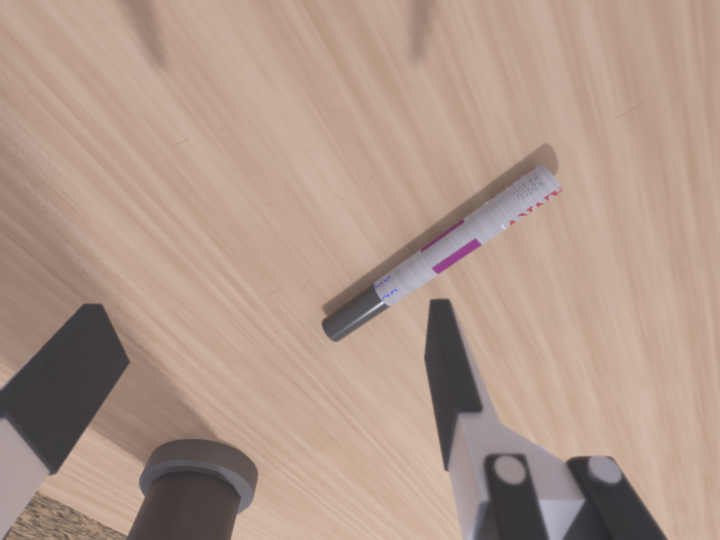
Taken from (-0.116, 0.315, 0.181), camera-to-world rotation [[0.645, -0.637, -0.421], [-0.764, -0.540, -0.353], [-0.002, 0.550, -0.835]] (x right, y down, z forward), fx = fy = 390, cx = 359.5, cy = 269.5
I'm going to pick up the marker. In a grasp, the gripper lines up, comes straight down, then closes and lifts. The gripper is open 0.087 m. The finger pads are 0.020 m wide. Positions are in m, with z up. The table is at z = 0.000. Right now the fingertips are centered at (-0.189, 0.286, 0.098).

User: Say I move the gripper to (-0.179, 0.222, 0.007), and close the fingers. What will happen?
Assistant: It's held firmly, and lifts cleanly.

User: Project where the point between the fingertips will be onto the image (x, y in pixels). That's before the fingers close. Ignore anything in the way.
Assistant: (418, 261)
